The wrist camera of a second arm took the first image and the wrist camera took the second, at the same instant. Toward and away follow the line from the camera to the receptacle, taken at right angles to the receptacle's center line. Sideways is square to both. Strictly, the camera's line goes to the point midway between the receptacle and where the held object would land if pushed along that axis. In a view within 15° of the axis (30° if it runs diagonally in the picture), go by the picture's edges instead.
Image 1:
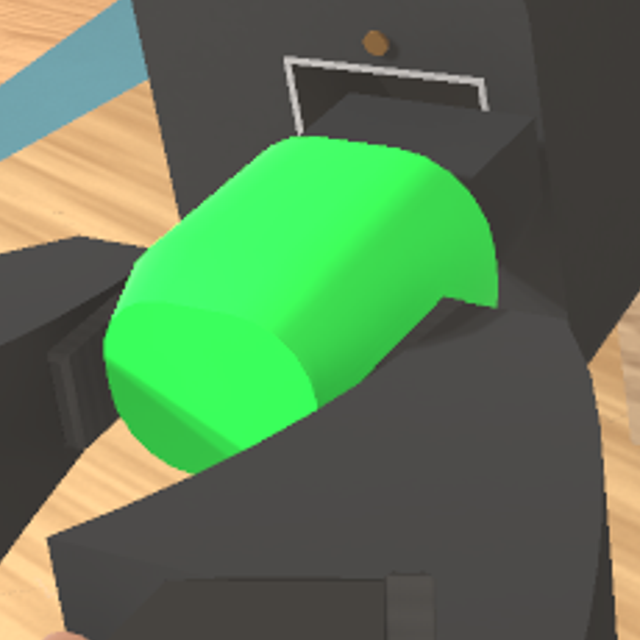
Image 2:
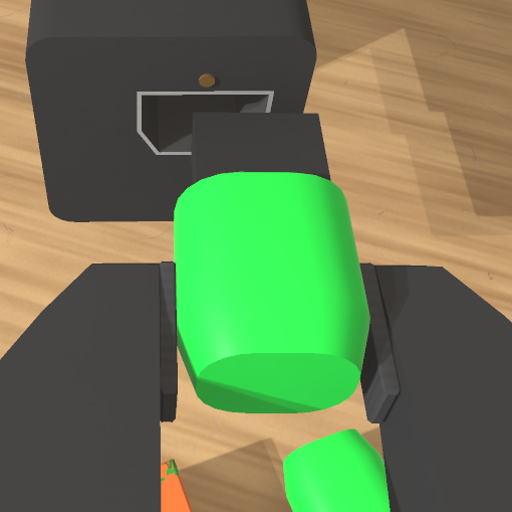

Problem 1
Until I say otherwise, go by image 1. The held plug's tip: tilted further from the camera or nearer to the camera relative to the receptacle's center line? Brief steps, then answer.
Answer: Tip at (449, 170)
30 mm back along its center line: (247, 362)
If it were straight, that would be at (260, 391)
The difference has a component of 11.9 px nearer to the camera
At about 9.78 px/mm, that's 11.9 / 9.78 = 1.2 mm
Its rear end leans asin(1.2 / 30) = 2° that way, so its tip points further from the camera
=> further

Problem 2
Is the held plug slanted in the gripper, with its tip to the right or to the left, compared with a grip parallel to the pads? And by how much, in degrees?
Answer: 0°

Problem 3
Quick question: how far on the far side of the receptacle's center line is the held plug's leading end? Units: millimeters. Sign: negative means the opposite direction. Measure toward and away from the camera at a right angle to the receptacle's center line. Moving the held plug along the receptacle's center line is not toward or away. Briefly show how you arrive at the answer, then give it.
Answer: Image 1: tip at (449, 170), receptacle at (393, 140)
Image 2: tip at (251, 142), receptacle at (202, 124)
Let g be the gap along the axis, d the offset away from image 1's camera, and s the offset to the right in image 1
s ≈ 4.8 mm
In image 1 it looks -1.1 mm out along the axis: 0.67 g + 0.74 d - 0.01 s = -1.1
In image 2 it looks 6.3 mm across the axis (right is positive): -0.75 d + 0.67 s = 6.3
Solving: g = 3.0 mm, d = -4.1 mm
=> -4.1

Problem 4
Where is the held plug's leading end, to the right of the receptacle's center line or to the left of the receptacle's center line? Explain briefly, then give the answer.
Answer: Tip at (449, 170), receptacle at (393, 140)
Gap along the axis ≈ 3.0 mm
Pushed straight in, it lands at (465, 151)
Its miss has a component of 61.5 px to the right
Scale that way ≈ 12.77 px/mm
Offset = 61.5 / 12.77 = 4.8 mm
=> right

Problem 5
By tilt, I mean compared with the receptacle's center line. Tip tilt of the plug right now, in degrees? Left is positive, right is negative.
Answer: -4°

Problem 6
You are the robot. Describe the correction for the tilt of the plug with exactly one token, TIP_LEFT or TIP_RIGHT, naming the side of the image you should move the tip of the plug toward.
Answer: TIP_LEFT
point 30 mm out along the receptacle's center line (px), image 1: (203, 351)
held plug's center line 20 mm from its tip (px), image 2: (264, 267)
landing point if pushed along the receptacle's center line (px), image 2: (249, 124)
